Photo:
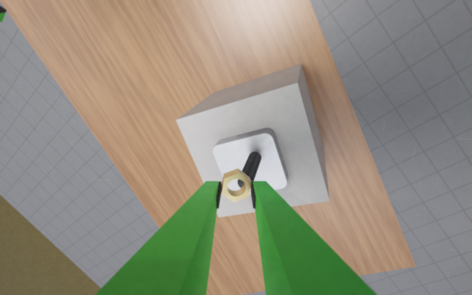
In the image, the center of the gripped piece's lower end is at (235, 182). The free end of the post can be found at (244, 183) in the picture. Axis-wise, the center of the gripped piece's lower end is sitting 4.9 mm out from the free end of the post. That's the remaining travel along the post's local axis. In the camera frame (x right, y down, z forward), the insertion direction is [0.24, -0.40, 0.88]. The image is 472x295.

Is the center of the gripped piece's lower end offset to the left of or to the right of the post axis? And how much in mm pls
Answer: Left, 4.6 mm
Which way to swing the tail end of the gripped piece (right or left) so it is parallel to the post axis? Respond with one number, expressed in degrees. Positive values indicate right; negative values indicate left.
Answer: -15
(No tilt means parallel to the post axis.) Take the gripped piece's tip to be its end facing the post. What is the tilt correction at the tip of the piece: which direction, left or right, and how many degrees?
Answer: Right, 15°
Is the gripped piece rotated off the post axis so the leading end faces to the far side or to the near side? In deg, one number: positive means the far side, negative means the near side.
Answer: 16
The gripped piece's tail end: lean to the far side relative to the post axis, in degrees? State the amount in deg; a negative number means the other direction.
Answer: -16
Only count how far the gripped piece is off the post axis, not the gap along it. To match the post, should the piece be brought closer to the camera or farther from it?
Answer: Farther
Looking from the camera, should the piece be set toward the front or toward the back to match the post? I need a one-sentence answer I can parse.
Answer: It should be set toward the back.
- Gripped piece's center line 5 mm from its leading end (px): (236, 186)
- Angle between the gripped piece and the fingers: 8°
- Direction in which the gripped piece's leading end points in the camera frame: [-0.10, -0.26, 0.96]
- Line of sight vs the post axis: 34°
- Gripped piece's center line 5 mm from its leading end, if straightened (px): (232, 187)
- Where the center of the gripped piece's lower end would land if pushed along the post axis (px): (237, 177)
